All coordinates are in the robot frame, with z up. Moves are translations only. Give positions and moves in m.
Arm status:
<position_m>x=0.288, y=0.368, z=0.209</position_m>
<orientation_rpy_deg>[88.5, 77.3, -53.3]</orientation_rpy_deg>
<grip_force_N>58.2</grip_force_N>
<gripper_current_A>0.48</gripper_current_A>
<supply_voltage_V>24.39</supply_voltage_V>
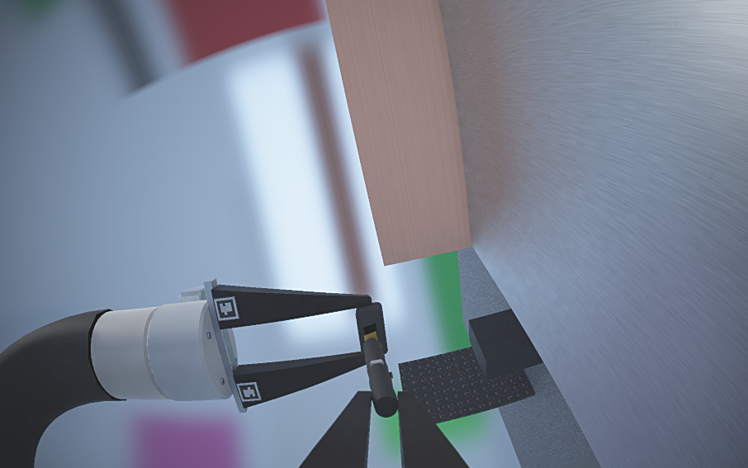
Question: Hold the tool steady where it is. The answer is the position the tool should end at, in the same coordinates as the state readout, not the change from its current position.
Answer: x=0.288, y=0.368, z=0.209
